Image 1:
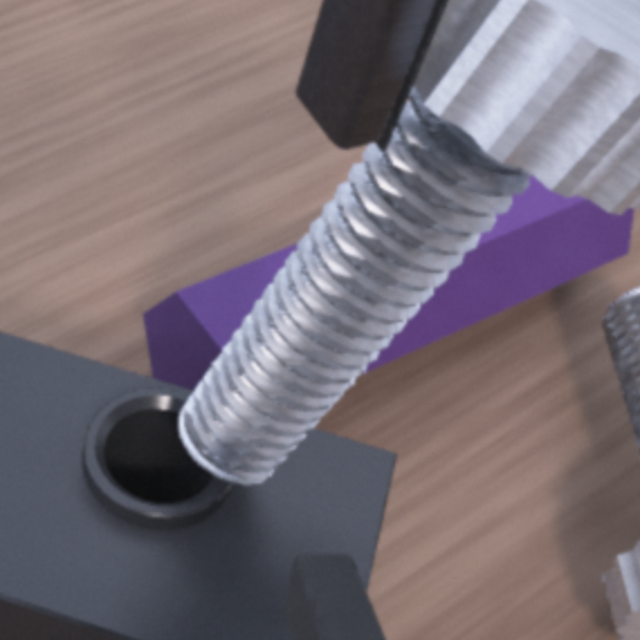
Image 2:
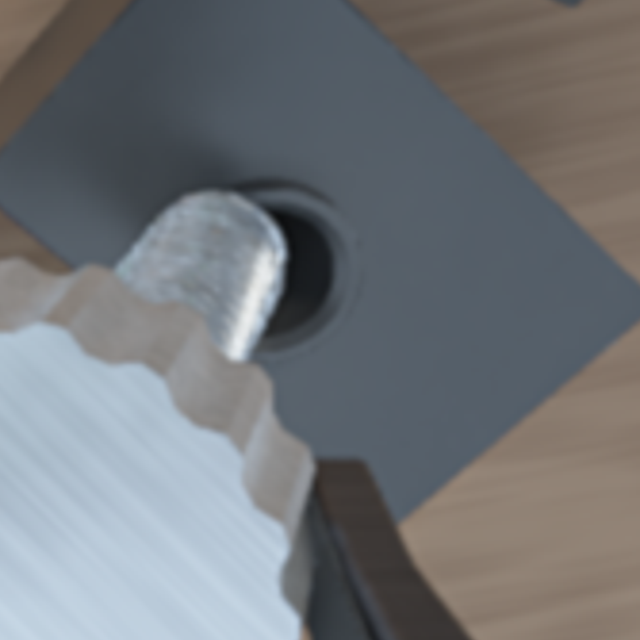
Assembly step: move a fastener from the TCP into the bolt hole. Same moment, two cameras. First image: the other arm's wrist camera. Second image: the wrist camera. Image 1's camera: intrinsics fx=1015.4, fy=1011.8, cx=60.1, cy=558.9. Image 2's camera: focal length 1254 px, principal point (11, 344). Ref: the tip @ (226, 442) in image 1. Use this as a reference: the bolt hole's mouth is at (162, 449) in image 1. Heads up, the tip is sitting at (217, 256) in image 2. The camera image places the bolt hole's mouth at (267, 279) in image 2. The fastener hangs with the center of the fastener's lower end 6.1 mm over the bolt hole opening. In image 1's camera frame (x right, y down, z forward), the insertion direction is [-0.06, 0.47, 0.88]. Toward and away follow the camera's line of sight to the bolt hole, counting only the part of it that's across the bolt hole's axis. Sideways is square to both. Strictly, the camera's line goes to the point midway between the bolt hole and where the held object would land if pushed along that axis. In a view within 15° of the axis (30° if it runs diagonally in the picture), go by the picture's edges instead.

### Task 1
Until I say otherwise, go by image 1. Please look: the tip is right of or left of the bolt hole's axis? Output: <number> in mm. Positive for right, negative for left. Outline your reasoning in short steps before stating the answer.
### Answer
Tip at (226, 442), bolt hole at (162, 449)
Gap along the axis ≈ 6.1 mm
Pushed straight in, it lands at (219, 461)
Its miss has a component of 58.1 px right
Scale that way ≈ 5.57 px/mm
Offset = 58.1 / 5.57 = 10.4 mm
=> 10.4

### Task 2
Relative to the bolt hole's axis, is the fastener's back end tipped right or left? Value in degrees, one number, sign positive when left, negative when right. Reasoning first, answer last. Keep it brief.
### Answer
Tip at (226, 442)
50 mm back along its center line: (405, 216)
If it were straight, that would be at (303, 224)
The difference has a component of 100.2 px right
At about 7.55 px/mm, that's 100.2 / 7.55 = 13.3 mm
Its back end leans asin(13.3 / 50) = 15° that way, so its tip points left
=> -15

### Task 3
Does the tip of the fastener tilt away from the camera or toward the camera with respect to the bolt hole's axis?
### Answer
toward

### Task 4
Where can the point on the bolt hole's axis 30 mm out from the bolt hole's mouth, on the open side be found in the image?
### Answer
(190, 339)

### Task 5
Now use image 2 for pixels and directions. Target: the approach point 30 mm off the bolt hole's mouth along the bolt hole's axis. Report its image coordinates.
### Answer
(307, 367)

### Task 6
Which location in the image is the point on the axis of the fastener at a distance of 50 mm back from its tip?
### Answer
(122, 405)

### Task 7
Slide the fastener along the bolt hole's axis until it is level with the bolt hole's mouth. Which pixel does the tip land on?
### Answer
(211, 242)
